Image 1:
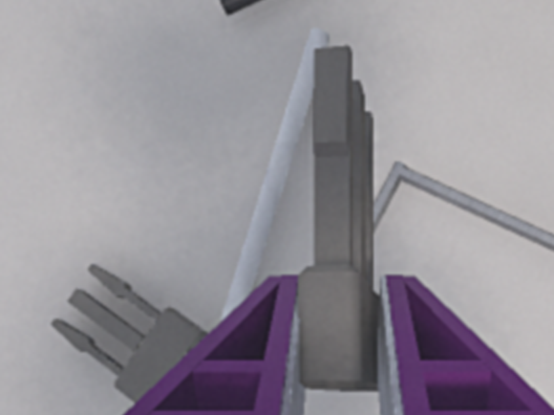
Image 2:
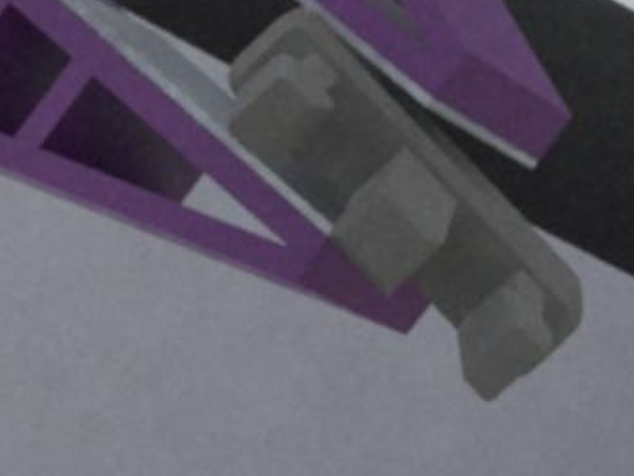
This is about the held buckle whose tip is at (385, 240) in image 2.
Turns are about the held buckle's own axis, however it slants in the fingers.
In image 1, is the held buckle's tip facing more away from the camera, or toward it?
away
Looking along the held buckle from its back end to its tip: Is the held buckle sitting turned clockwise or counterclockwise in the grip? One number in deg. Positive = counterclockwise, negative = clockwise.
9.9
